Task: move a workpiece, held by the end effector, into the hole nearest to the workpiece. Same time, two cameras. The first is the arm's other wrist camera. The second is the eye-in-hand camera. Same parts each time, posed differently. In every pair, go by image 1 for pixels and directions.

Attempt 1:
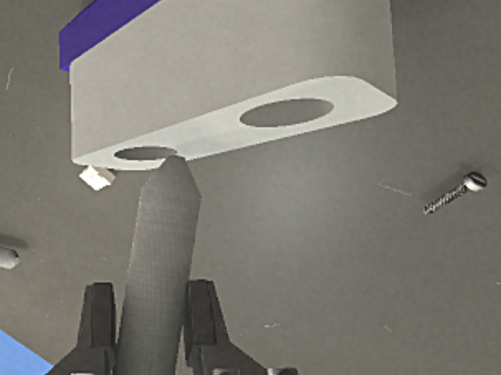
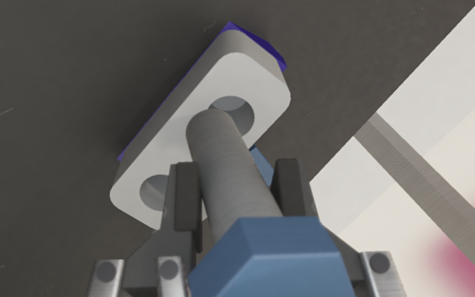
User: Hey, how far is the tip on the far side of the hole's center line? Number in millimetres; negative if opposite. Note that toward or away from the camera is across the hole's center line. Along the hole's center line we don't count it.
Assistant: 1.7
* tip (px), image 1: (176, 157)
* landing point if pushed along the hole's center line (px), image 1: (176, 153)

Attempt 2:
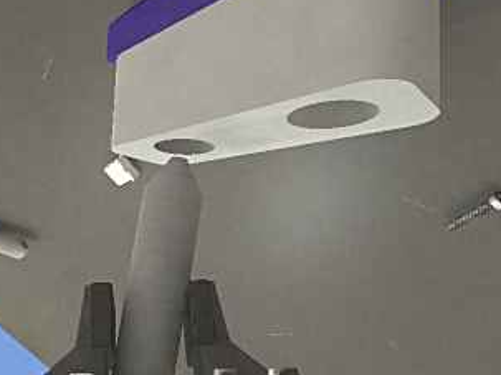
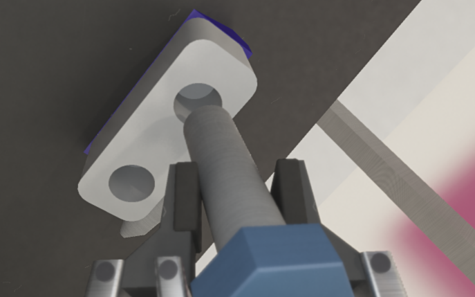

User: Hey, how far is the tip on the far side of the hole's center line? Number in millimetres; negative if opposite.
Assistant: -1.6

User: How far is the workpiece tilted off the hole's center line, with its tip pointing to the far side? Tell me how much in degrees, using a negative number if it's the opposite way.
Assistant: 2
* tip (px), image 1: (179, 159)
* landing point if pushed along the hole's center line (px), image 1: (179, 146)

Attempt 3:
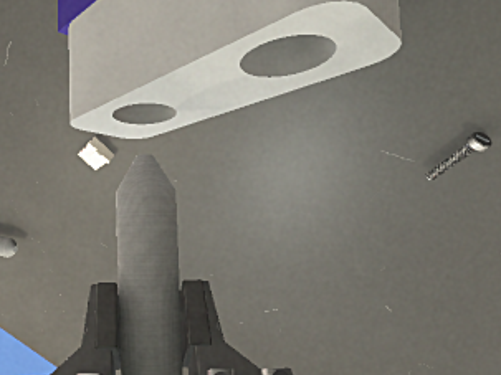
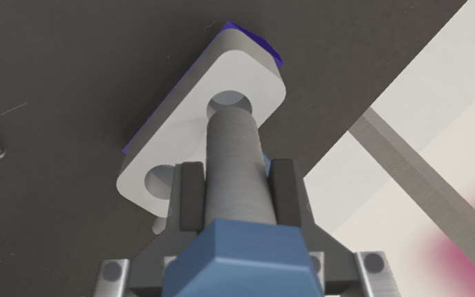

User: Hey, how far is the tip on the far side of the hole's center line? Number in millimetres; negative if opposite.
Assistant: 4.1

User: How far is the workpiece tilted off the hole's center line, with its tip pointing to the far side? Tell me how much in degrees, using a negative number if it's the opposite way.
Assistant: 0
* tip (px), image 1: (144, 156)
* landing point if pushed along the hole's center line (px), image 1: (143, 118)

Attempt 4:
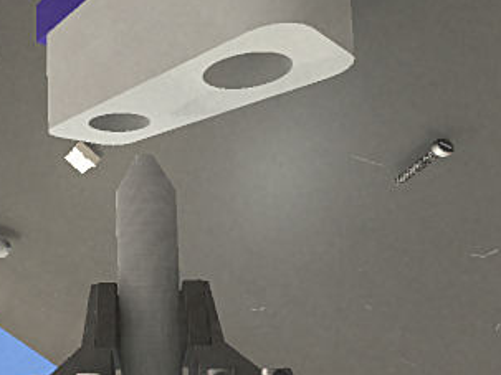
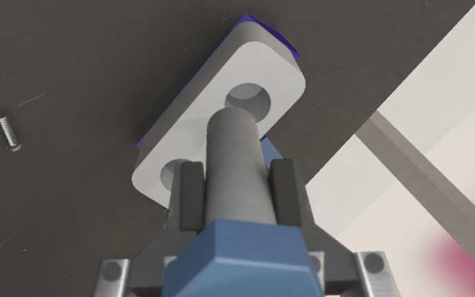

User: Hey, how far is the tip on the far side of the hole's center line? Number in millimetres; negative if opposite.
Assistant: 0.4

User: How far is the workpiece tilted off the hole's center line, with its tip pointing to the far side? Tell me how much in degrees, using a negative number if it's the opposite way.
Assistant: 0
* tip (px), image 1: (144, 156)
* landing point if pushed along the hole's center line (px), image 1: (143, 122)

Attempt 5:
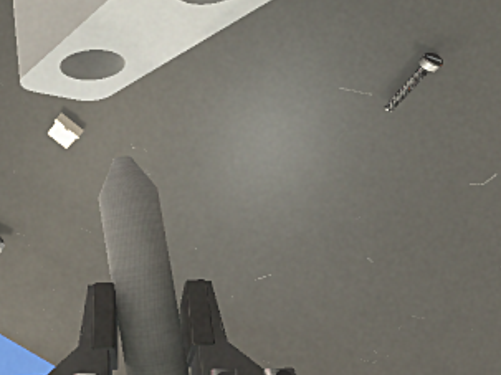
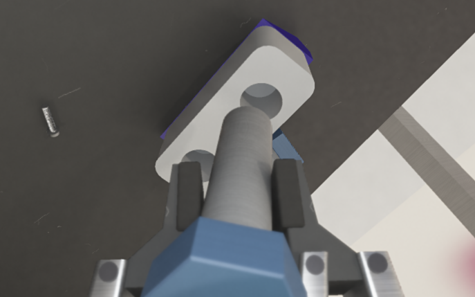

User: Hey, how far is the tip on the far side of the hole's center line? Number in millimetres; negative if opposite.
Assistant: 7.7

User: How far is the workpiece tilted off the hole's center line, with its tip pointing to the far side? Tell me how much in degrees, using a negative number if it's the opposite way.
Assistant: 0
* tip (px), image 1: (122, 158)
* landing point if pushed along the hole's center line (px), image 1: (113, 75)
